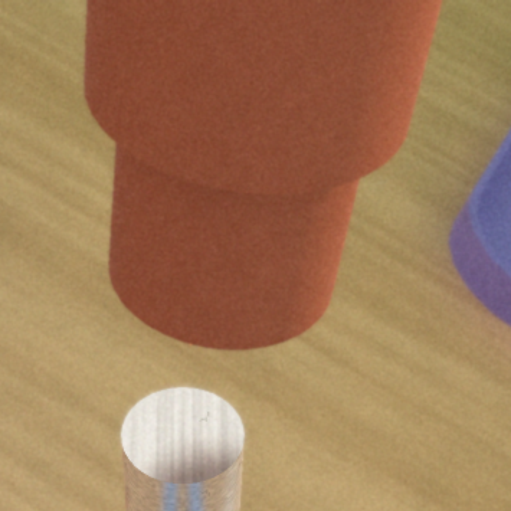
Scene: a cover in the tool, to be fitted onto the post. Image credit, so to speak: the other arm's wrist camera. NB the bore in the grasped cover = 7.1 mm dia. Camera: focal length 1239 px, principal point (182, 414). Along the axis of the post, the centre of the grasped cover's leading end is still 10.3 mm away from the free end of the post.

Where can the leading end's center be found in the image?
(220, 276)
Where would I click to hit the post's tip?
(182, 434)
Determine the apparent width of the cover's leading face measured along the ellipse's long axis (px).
225
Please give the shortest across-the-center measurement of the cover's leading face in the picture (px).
146
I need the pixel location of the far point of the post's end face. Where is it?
(184, 387)
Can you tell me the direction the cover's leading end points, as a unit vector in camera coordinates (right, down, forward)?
[-0.09, 0.68, 0.73]
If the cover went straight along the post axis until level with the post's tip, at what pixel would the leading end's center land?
(216, 412)
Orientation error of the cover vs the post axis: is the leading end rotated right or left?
left
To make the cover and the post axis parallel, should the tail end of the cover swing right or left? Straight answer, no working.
left
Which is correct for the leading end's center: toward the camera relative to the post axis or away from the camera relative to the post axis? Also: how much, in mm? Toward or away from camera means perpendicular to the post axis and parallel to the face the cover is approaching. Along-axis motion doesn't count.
2 mm away
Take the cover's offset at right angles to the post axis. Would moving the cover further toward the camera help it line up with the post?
Yes
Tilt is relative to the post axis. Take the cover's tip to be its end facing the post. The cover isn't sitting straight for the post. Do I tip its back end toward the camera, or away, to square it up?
Toward
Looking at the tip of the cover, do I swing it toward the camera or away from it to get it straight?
Away
